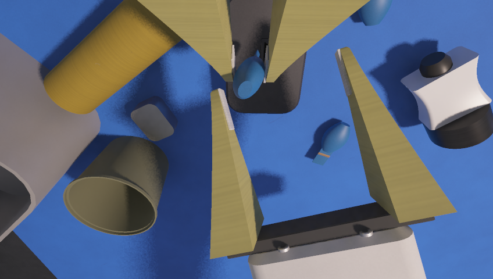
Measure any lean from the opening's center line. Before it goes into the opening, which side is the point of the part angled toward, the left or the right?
It's angled toward the right.

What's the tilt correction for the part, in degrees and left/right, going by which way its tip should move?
6° left

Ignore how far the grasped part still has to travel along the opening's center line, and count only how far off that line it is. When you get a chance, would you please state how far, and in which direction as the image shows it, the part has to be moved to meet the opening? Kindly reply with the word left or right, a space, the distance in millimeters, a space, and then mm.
right 7 mm

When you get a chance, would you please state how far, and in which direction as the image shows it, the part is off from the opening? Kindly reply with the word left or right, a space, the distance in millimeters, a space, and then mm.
left 7 mm

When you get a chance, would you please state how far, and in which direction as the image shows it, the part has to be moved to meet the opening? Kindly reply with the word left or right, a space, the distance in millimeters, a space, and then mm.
right 7 mm

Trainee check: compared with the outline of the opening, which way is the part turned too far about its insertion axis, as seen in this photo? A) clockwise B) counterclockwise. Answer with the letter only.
A

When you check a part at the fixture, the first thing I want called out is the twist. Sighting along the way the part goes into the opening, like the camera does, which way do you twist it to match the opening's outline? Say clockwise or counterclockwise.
counterclockwise

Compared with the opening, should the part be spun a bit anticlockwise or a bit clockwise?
anticlockwise

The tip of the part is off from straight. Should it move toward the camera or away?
toward

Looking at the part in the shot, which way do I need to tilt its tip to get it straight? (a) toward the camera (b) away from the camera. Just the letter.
a
